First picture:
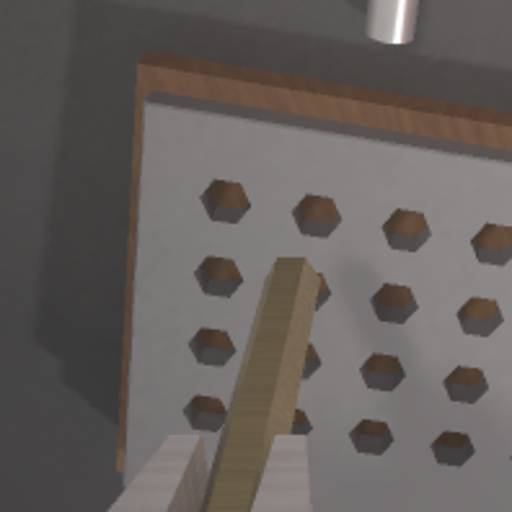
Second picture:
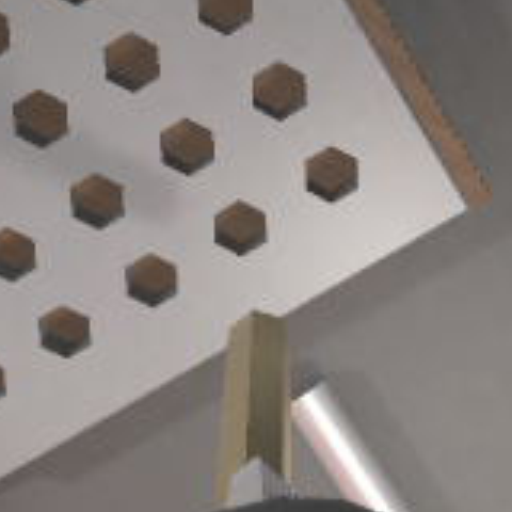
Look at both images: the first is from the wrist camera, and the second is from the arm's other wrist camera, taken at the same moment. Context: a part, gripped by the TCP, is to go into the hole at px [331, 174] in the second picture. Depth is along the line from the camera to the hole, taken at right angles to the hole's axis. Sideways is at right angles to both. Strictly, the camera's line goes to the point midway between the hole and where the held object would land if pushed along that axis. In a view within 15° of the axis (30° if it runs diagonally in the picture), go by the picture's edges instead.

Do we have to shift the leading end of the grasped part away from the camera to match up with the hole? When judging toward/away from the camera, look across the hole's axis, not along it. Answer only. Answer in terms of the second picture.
no
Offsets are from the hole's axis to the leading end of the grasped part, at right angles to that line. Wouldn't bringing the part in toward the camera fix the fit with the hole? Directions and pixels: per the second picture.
Yes
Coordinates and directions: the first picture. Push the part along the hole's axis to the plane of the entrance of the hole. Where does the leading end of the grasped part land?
(315,191)
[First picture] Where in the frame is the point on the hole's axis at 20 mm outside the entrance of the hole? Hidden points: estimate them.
(204,253)
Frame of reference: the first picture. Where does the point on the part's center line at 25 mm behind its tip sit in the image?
(271,366)
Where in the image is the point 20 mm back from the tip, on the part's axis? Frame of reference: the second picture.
(257,406)
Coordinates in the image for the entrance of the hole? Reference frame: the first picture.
(225,201)
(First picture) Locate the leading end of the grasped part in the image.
(293,277)
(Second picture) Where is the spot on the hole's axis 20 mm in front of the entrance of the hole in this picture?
(337,219)
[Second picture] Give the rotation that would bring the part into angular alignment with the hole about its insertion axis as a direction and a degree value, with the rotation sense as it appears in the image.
clockwise 10 deg
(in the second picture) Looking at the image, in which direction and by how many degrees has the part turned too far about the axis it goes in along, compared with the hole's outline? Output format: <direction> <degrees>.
counterclockwise 10
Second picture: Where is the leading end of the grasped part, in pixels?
(259,336)
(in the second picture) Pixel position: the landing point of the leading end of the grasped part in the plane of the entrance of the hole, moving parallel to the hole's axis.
(261,250)
